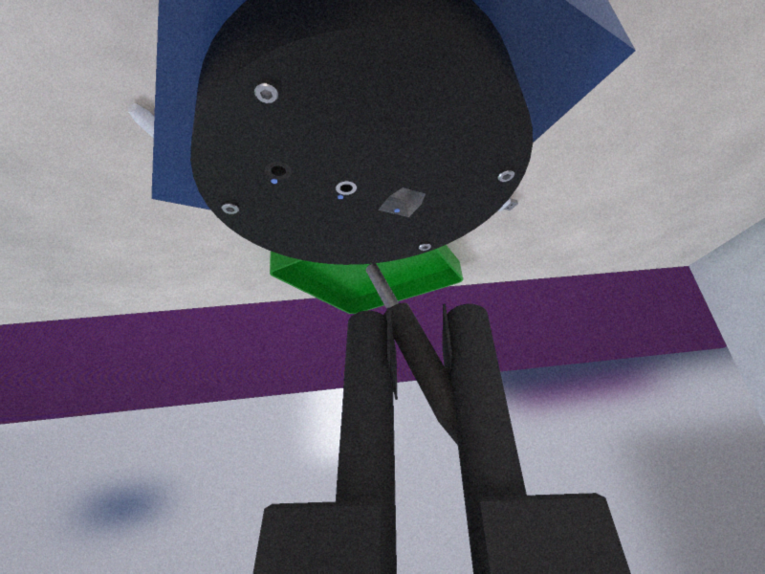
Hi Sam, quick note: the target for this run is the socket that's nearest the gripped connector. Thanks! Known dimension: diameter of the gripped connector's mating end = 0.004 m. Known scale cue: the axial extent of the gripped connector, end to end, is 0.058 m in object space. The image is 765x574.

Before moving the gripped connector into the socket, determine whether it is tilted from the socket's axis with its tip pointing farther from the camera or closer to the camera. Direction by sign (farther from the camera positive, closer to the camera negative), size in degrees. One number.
8.7
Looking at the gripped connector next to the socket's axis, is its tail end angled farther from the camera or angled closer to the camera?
Closer
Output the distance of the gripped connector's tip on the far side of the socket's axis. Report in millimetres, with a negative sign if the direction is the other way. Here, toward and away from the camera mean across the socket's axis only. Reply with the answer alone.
-1.3
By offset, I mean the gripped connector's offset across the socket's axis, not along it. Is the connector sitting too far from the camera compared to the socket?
No
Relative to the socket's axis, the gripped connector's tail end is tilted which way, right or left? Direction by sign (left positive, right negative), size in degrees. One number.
-18.9
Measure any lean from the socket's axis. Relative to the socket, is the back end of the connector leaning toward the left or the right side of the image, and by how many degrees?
Toward the right side, 18.9 degrees
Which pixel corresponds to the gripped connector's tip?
(370, 266)
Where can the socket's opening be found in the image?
(346, 188)
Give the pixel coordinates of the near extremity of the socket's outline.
(345, 183)
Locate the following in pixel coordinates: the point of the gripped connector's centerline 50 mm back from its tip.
(451, 410)
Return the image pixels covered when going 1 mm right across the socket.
2.9
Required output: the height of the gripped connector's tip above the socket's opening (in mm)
32.4 mm
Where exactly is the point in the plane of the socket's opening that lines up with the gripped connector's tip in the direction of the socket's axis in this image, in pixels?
(362, 184)
